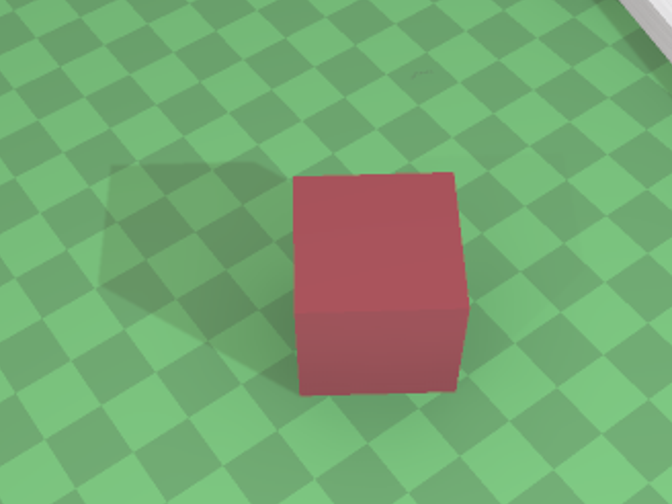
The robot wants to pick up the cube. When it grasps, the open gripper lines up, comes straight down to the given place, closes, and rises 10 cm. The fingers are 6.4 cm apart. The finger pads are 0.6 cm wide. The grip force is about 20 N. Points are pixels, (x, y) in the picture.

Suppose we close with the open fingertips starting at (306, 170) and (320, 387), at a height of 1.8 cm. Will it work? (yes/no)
yes
